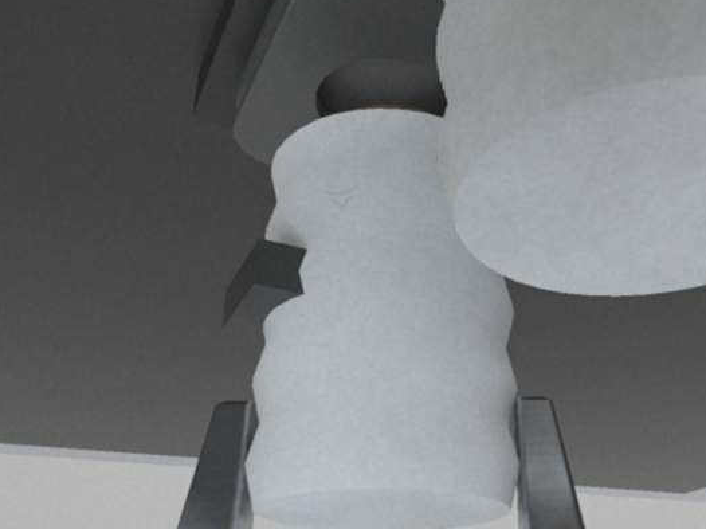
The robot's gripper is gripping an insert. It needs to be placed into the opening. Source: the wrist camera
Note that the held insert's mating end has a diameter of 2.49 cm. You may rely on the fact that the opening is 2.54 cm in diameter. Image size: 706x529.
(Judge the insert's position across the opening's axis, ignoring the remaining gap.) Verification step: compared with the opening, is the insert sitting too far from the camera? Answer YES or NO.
NO

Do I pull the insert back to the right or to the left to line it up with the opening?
left

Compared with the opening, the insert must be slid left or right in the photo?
Left
